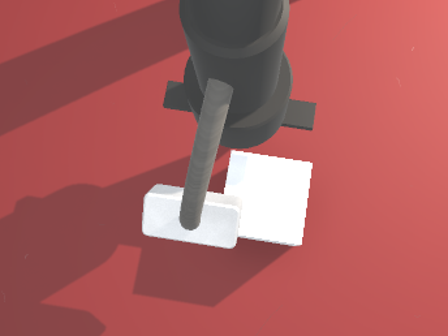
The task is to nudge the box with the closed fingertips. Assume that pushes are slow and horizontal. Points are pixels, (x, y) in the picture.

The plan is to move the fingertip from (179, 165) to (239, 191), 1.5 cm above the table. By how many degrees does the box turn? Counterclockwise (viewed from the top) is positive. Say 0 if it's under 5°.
0
